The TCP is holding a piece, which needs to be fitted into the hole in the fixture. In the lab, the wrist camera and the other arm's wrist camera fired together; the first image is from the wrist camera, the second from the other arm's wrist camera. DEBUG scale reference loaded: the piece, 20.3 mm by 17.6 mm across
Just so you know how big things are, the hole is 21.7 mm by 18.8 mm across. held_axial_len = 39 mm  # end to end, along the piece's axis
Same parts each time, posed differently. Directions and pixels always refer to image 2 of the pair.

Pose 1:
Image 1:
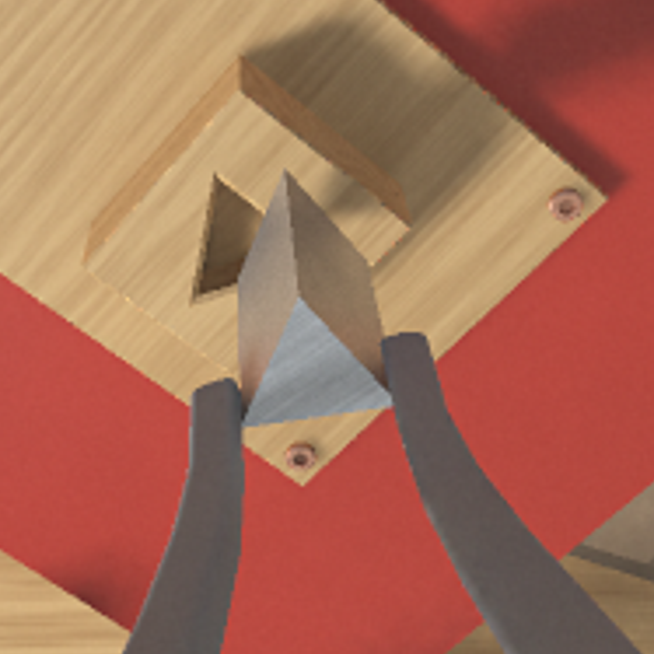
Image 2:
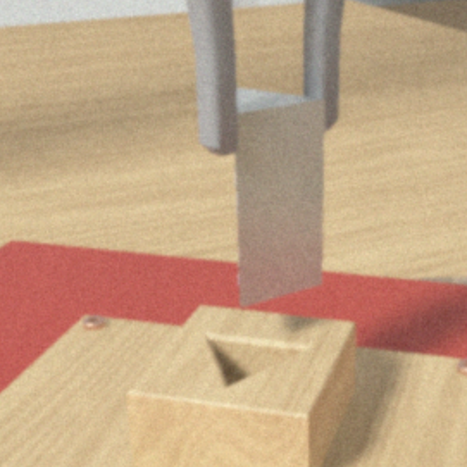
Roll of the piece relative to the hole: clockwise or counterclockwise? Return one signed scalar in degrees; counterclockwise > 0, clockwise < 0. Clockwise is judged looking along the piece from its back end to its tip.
-10
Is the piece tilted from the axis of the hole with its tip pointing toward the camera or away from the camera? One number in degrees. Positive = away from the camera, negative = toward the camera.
0

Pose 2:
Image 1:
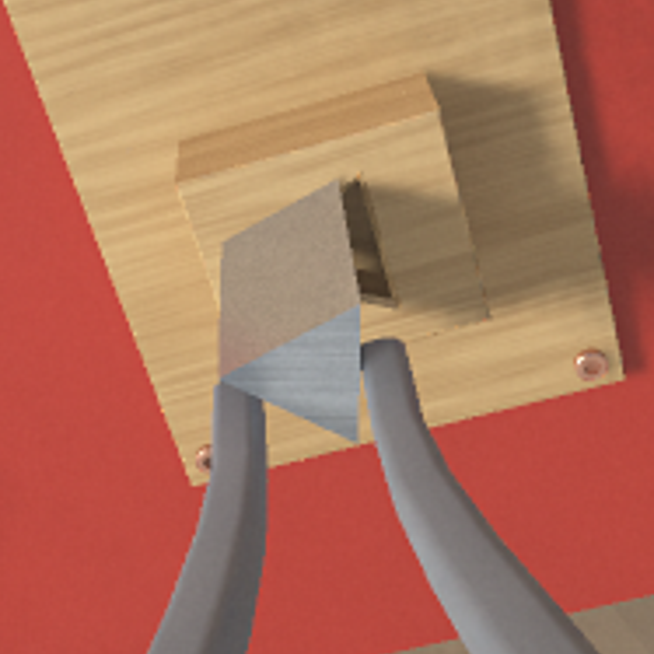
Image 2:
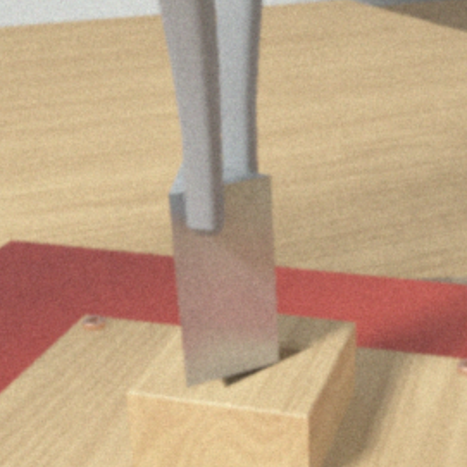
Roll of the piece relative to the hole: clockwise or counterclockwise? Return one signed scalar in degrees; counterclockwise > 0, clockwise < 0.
-15
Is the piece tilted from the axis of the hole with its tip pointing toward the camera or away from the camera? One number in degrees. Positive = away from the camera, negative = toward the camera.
0

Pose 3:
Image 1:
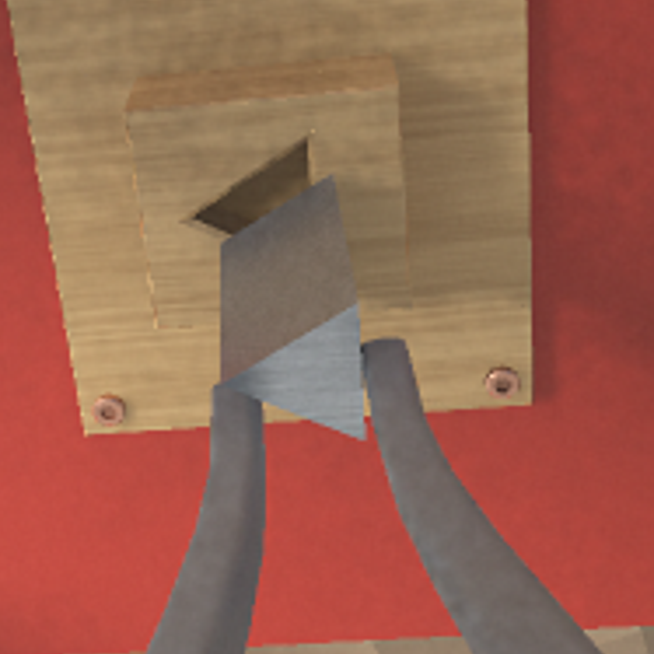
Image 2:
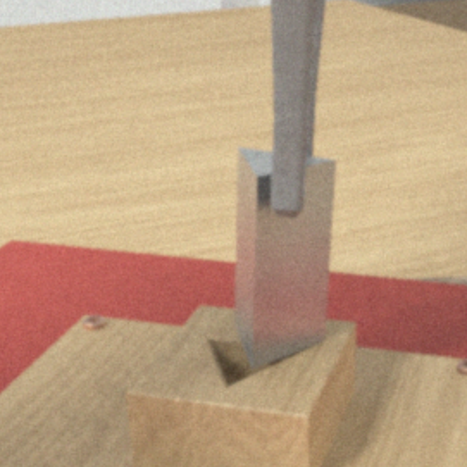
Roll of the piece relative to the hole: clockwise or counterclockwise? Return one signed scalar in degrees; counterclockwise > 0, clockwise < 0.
-1
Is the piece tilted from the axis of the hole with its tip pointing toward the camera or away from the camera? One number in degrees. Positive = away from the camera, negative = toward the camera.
-1
